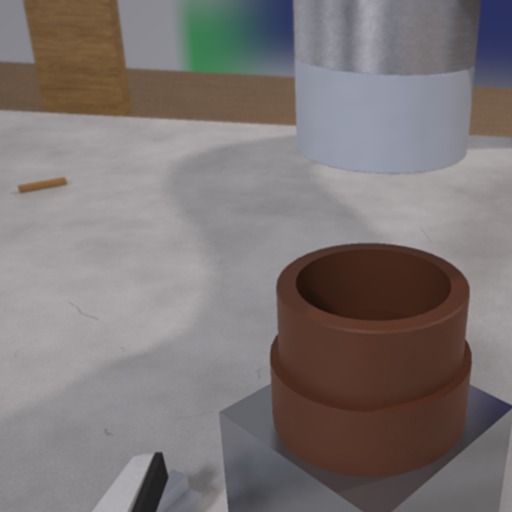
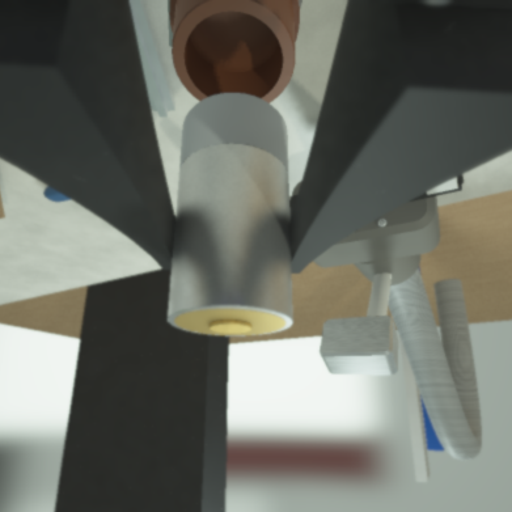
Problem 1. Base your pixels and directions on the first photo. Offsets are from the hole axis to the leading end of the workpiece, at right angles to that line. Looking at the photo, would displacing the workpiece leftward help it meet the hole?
Yes
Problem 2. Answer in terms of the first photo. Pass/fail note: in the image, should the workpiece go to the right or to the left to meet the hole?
To the left
